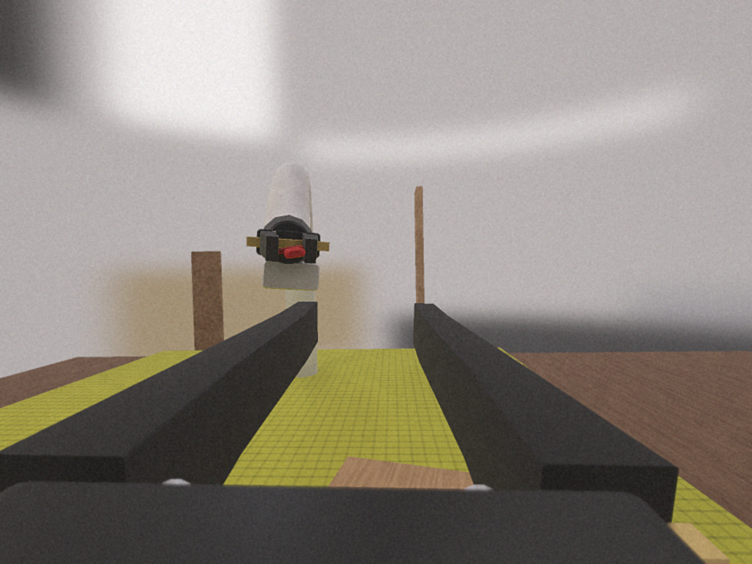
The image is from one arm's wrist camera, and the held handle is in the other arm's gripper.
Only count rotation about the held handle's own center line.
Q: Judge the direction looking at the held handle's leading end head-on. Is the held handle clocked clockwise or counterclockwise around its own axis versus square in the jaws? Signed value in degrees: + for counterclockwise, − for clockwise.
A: 13

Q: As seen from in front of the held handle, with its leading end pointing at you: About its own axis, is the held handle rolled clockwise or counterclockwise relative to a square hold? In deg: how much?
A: Counterclockwise, 13°

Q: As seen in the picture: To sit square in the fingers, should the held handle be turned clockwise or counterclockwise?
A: Clockwise
